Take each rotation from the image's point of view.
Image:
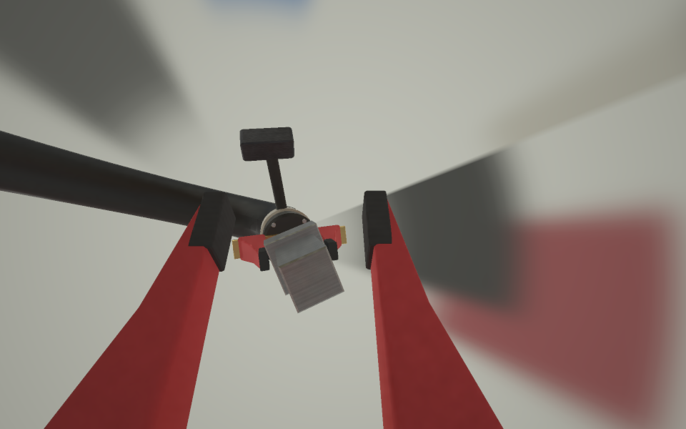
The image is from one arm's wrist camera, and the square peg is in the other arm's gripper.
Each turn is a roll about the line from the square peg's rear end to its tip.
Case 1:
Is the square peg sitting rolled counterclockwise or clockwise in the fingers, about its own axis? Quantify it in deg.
16° counterclockwise
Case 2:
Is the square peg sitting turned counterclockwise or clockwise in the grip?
Counterclockwise
